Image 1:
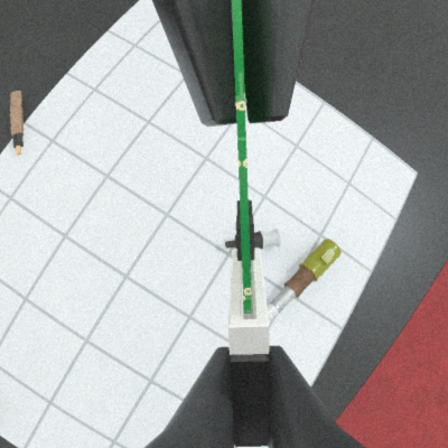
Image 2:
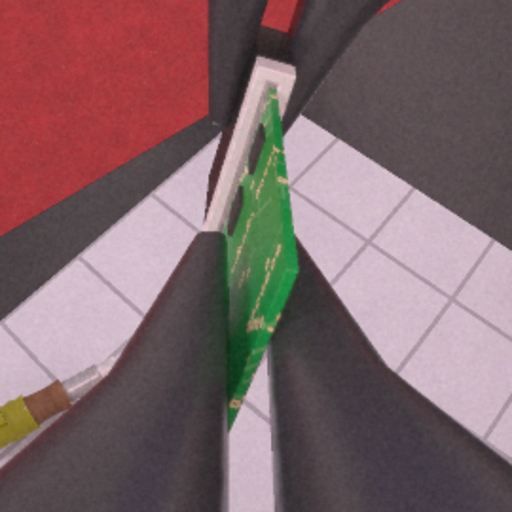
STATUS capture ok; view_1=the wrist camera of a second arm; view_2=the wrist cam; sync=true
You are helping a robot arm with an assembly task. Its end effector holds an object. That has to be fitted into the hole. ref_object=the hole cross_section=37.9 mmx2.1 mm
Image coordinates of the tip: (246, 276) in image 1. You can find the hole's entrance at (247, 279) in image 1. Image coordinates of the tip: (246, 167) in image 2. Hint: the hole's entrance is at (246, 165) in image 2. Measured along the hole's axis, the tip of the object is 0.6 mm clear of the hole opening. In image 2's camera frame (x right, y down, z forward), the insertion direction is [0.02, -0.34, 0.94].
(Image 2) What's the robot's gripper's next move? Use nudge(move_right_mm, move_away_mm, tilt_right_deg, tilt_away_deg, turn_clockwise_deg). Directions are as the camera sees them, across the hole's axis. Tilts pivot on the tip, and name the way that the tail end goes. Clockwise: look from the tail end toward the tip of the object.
nudge(0.0, -0.2, 0, 0, 0)
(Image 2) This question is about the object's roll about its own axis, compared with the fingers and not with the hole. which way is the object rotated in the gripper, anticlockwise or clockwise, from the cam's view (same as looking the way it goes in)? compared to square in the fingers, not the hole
clockwise
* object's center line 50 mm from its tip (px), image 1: (239, 64)
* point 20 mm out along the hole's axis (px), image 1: (244, 199)
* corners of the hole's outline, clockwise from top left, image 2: (268, 83), (278, 86), (226, 239), (217, 236)
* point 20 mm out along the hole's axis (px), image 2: (246, 211)
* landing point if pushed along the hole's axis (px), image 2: (246, 166)
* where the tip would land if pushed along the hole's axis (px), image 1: (246, 278)
